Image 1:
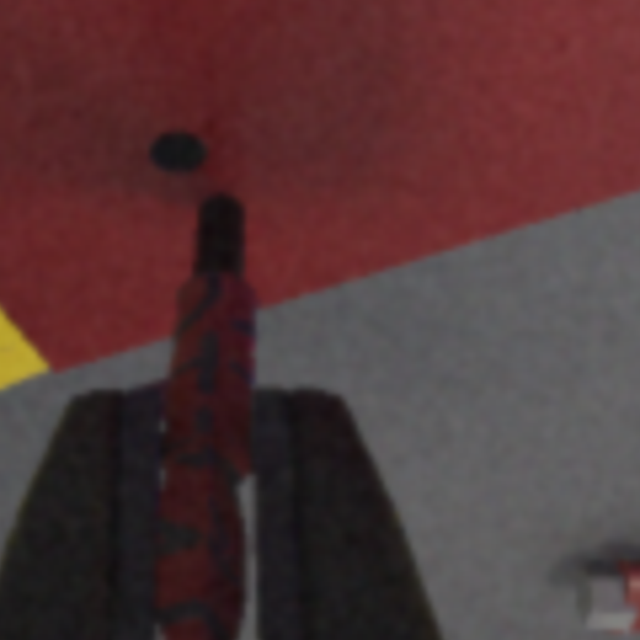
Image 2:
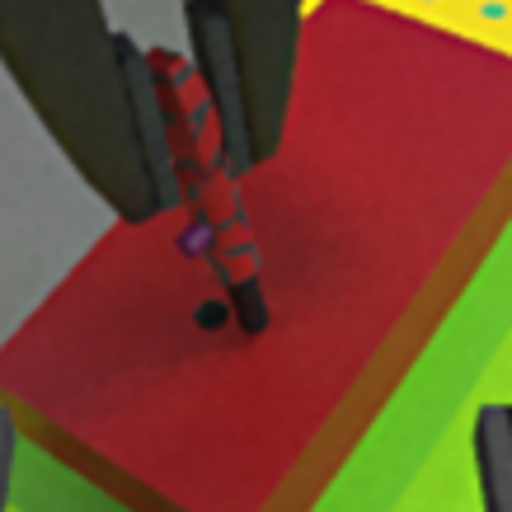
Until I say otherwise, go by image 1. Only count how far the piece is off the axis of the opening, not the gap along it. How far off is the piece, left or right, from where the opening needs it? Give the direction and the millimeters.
3.3 mm right
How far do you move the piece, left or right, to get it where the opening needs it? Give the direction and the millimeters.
3.3 mm left
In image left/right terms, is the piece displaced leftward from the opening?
No
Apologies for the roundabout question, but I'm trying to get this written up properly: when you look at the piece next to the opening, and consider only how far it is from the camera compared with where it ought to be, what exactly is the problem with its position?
It's too far from the camera
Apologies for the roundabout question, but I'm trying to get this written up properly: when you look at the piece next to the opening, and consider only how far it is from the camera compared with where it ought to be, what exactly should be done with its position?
Move it closer to the camera
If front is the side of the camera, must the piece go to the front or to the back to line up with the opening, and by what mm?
To the front, 4.6 mm.
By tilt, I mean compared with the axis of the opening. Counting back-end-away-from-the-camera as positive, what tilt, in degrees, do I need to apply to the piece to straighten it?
7 degrees
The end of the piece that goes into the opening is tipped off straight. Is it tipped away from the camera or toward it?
away
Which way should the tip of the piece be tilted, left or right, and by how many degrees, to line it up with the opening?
Left, 3 degrees
